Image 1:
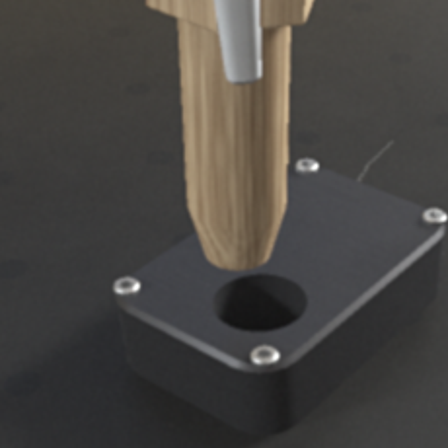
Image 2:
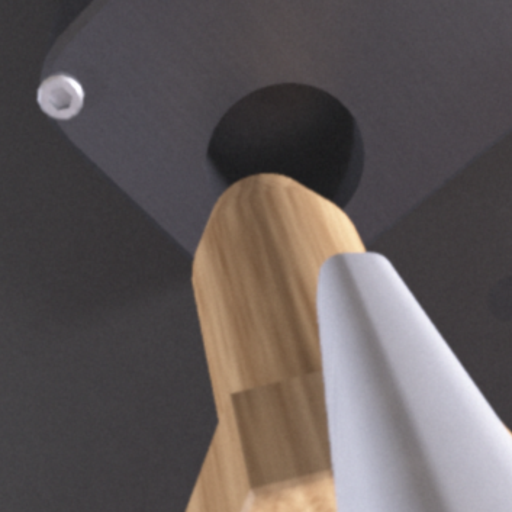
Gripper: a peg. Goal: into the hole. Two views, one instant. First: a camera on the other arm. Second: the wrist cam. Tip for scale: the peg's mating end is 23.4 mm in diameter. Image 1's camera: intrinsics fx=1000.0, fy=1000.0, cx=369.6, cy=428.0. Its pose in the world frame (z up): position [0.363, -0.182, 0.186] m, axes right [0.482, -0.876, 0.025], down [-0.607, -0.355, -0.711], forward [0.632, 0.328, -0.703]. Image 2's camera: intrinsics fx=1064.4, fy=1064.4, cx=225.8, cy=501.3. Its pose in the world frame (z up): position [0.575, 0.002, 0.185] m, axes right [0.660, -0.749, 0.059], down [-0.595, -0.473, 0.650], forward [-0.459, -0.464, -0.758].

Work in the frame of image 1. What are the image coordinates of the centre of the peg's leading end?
(237, 252)

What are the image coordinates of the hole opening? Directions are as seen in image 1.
(260, 302)

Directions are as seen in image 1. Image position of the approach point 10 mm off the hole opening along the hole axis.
(258, 271)

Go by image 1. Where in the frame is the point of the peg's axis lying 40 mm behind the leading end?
(235, 100)

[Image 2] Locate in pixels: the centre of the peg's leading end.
(263, 226)

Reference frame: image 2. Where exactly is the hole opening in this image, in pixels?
(285, 163)

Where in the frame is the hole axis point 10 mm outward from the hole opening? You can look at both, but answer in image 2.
(291, 190)

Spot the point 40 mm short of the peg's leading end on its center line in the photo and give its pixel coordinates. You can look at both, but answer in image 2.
(312, 376)

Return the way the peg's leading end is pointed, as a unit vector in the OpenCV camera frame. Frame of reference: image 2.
[-0.12, -0.64, 0.76]

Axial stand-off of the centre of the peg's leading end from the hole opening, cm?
1.8 cm

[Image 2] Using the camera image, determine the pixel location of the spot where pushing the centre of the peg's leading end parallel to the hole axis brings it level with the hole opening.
(253, 175)

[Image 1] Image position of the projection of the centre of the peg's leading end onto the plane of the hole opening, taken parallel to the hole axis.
(242, 308)

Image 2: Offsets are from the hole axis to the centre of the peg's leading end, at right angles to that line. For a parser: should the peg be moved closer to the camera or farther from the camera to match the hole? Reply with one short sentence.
It should be moved closer to the camera.

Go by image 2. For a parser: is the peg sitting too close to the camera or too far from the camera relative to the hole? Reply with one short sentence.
It is too far from the camera.

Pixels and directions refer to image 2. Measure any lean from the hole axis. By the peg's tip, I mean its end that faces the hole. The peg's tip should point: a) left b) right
b

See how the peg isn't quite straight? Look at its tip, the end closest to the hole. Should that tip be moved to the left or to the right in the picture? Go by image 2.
Right

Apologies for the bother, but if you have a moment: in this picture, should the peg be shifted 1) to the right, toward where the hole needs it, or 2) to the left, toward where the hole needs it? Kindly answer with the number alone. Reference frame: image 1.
1
